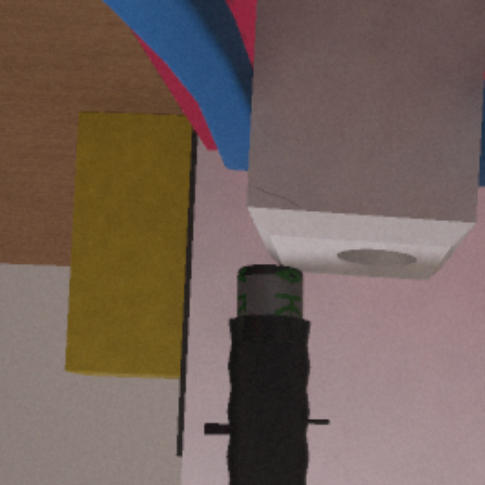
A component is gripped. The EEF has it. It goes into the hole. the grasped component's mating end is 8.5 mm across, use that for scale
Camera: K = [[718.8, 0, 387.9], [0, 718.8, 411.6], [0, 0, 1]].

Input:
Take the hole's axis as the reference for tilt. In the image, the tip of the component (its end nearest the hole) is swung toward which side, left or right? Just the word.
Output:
left
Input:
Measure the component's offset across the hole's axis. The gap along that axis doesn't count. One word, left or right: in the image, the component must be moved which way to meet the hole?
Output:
right
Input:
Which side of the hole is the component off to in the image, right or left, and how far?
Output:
Left, 13 mm
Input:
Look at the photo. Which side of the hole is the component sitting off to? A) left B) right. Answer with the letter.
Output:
A
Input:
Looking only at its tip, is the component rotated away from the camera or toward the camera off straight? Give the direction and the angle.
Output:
Away from the camera, 2°
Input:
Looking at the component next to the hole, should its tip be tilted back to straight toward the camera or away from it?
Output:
Its tip should be tilted back toward the camera.
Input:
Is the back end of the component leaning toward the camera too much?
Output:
Yes
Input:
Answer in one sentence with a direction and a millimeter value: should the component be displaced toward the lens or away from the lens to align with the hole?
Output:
It should be displaced 12 mm toward the lens.
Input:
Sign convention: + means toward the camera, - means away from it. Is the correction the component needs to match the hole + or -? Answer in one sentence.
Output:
The correction is +.
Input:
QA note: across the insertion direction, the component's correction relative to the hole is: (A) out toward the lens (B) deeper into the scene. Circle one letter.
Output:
A
